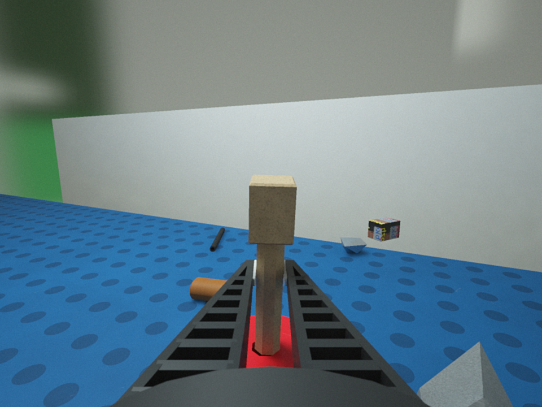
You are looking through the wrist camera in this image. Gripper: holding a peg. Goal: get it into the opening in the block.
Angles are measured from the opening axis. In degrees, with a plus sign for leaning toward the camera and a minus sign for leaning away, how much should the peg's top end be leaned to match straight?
-5°
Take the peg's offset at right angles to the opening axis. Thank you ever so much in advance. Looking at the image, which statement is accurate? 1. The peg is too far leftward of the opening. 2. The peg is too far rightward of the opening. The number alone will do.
2
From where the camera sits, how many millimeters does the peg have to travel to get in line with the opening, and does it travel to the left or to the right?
1 mm, to the left
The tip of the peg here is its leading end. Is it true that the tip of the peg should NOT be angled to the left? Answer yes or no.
yes
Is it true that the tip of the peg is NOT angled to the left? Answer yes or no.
no
